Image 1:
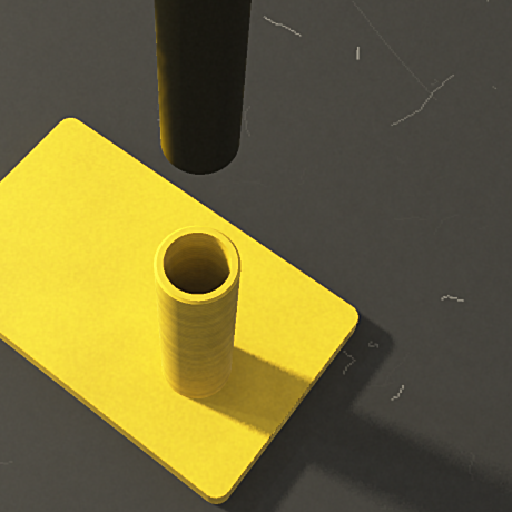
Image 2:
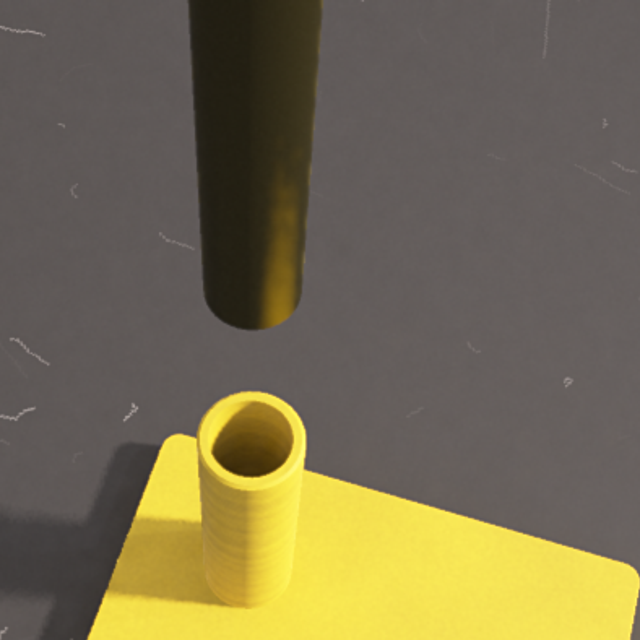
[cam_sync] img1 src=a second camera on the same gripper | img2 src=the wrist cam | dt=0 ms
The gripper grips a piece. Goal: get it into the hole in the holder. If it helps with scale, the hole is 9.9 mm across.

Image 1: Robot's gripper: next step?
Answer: It's lined up and straight, so slide it straight in.
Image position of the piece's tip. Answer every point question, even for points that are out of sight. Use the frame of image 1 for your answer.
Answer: [200, 140]
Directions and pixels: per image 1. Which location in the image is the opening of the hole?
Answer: [197, 263]
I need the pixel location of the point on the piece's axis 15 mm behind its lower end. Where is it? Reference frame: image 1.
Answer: [201, 62]
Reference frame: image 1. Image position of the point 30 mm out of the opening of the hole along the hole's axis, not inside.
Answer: [198, 153]
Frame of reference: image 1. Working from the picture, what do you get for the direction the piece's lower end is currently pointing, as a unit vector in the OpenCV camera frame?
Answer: [0.01, 0.46, 0.89]
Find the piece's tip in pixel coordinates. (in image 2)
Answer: [252, 287]
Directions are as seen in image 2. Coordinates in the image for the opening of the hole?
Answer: [250, 438]
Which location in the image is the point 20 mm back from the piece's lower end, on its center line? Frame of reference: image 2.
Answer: [254, 150]
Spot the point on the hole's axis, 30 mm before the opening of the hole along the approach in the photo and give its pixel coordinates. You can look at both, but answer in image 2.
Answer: [253, 300]
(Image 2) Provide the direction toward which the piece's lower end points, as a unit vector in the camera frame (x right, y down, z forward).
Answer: [0.02, 0.47, 0.88]
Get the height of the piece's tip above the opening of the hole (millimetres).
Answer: 33
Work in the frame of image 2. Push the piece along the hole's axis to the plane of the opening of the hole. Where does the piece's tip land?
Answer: [249, 440]
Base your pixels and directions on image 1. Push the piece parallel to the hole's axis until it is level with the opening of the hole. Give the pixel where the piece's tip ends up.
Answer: [198, 262]
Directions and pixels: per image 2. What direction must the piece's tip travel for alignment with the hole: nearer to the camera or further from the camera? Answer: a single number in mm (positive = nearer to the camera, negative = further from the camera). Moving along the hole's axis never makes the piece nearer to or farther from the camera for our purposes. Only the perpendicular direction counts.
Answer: 0
